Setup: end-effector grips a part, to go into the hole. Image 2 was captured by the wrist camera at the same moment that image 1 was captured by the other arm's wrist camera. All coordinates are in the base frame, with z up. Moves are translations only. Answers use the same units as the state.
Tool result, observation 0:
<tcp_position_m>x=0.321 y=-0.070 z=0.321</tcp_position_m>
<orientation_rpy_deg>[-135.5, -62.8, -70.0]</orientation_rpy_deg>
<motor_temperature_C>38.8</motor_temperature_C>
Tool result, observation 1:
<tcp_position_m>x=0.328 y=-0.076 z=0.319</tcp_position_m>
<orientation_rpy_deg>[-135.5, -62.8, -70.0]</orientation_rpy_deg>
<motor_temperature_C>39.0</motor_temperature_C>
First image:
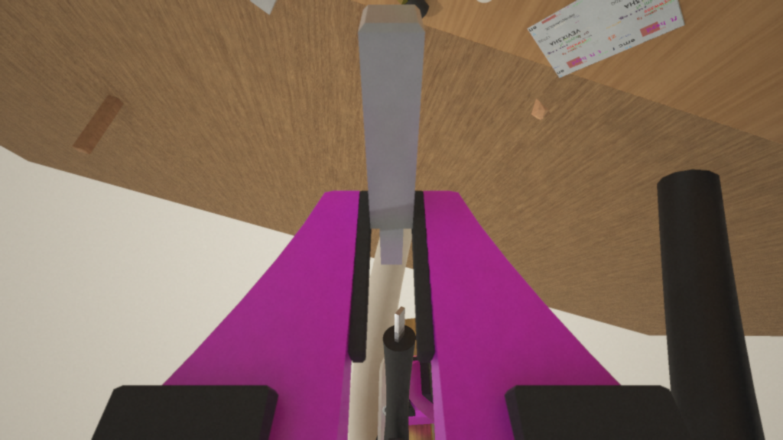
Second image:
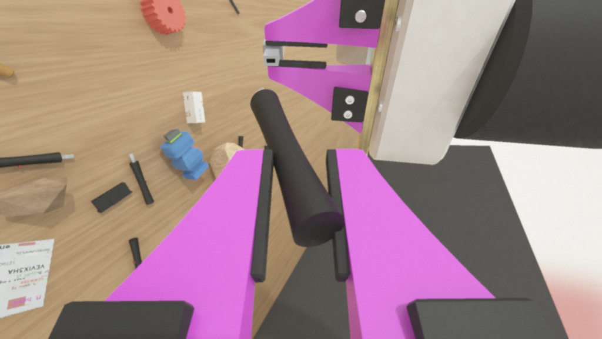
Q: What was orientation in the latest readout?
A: [-135.5, -62.8, -70.0]
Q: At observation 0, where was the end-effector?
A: x=0.321 y=-0.070 z=0.321
